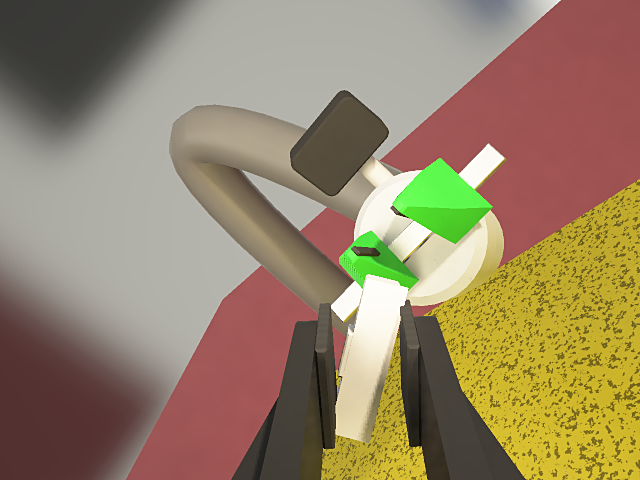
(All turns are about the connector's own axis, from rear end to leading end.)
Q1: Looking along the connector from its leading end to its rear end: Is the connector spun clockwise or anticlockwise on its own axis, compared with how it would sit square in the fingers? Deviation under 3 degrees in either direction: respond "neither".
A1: Anticlockwise
